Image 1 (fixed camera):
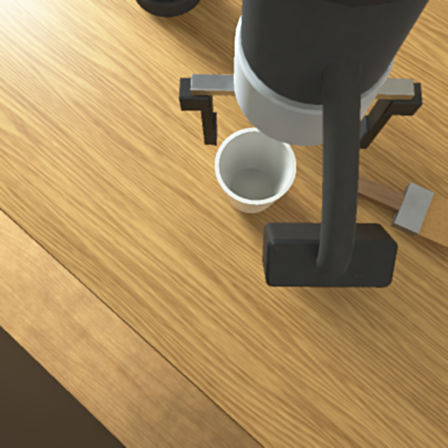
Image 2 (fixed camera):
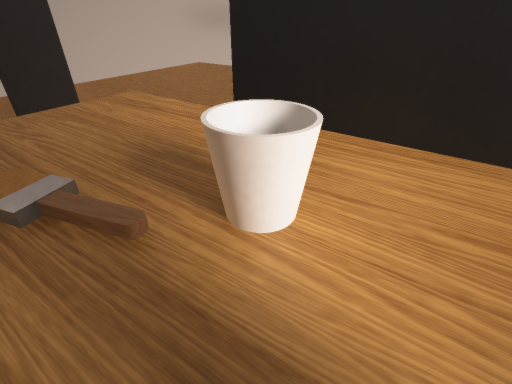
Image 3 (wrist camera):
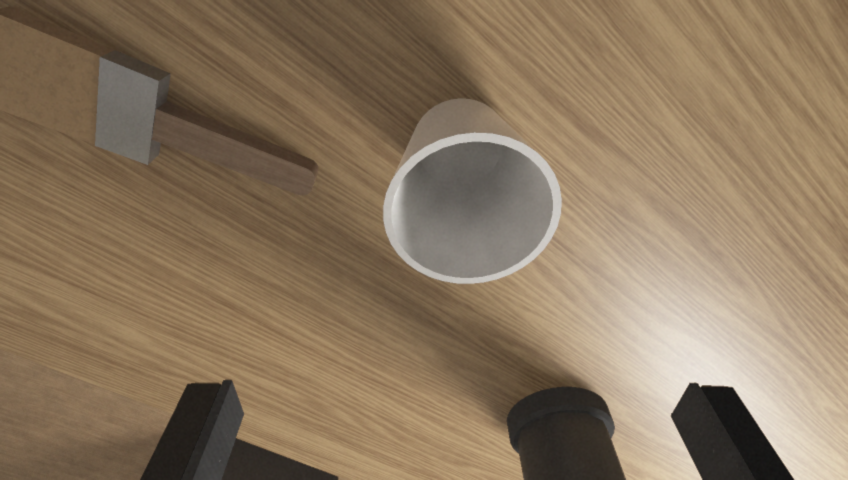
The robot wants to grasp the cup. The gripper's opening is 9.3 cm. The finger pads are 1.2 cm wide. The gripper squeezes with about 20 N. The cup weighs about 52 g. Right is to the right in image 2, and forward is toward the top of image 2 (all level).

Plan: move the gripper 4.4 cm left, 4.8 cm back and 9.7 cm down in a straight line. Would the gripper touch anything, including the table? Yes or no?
No
